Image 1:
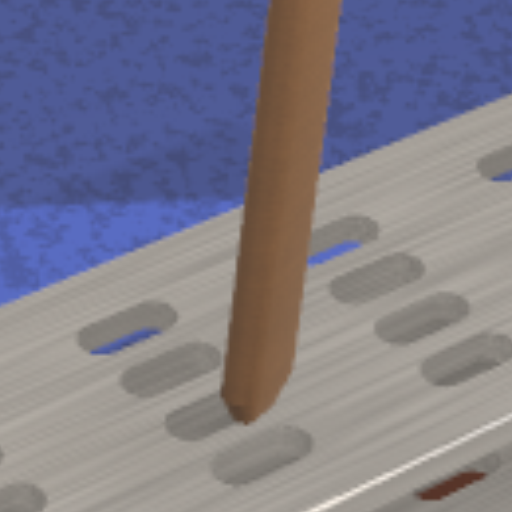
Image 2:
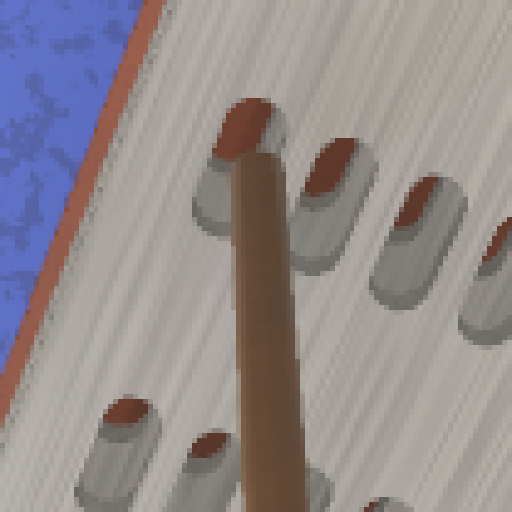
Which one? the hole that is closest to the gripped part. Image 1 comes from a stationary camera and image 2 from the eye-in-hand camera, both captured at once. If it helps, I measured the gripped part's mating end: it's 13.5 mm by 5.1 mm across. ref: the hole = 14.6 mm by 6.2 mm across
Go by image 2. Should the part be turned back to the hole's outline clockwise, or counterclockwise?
clockwise
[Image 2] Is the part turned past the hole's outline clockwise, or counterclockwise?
counterclockwise
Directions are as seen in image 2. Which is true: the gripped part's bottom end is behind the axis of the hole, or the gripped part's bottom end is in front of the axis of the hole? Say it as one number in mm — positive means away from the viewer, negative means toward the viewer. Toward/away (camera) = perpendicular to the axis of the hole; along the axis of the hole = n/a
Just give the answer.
0.2
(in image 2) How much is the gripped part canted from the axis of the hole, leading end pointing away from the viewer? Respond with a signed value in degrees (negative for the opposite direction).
-9
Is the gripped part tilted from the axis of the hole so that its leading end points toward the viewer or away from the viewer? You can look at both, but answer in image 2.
toward
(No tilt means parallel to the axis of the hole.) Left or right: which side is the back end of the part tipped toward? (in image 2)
Right
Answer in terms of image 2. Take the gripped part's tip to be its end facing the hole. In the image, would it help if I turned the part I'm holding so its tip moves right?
Yes
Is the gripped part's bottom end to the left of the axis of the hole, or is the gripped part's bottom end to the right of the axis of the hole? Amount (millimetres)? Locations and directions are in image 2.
right, 2.1 mm
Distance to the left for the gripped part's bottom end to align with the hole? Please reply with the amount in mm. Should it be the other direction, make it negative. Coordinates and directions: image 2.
2.1
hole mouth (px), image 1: [262, 455]
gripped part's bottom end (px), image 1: [253, 408]
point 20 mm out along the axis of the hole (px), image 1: [275, 329]
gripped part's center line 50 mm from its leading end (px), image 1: [300, 44]
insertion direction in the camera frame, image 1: [-0.11, 0.85, 0.51]
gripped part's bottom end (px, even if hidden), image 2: [258, 195]
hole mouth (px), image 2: [239, 169]
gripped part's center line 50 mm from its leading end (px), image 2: [275, 495]
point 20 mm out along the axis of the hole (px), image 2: [231, 240]
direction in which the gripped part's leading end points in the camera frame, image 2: [-0.05, -0.66, 0.75]
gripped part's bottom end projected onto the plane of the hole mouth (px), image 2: [260, 174]
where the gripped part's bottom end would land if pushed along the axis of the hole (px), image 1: [249, 447]
